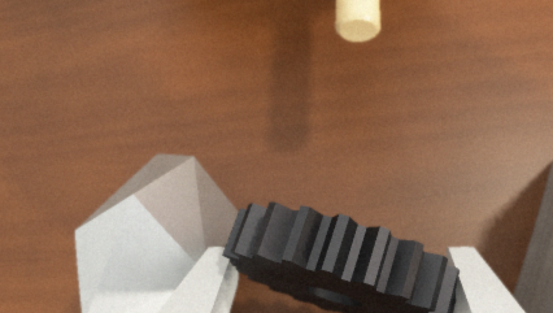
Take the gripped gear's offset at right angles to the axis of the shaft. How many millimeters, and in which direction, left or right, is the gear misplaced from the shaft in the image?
2 mm, left
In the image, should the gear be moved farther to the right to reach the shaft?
Yes
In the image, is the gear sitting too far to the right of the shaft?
No
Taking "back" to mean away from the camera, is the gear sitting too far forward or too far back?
too far back
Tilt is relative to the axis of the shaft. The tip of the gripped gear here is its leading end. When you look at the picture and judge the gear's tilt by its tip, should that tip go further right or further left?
The tip should go further left.
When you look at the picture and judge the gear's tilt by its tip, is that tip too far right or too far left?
The tip is too far right.
